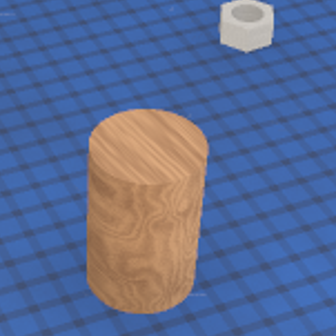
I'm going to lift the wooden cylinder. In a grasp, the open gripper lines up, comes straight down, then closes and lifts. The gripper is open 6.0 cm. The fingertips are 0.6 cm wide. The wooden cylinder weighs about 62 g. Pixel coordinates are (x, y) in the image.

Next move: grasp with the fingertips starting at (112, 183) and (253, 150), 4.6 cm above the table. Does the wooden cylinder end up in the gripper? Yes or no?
No
